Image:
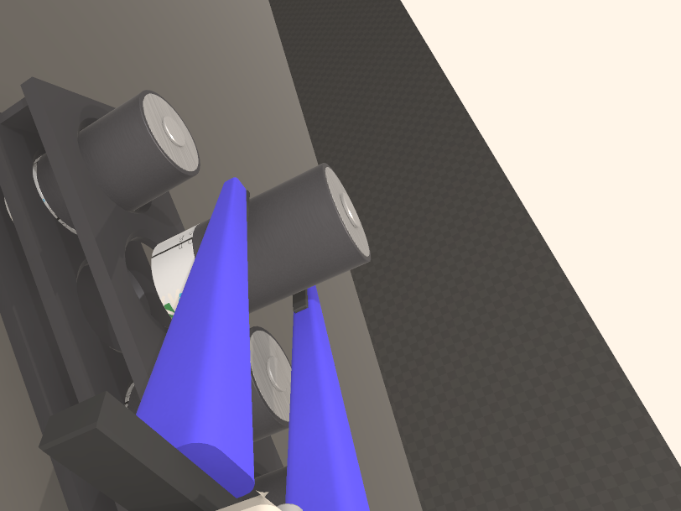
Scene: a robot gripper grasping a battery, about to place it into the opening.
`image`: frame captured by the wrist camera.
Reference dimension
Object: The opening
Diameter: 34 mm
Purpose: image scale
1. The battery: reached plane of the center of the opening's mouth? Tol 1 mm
no

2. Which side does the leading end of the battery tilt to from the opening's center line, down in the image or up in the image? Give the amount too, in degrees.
up, 2°

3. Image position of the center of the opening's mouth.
[163, 279]

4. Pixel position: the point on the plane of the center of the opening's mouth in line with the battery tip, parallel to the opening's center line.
[165, 296]

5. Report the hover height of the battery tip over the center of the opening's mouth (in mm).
6.6 mm

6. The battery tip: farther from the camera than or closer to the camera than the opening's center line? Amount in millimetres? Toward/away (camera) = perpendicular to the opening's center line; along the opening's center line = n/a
closer, 3.9 mm

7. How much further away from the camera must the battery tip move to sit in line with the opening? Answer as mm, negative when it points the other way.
3.9

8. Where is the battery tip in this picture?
[181, 288]
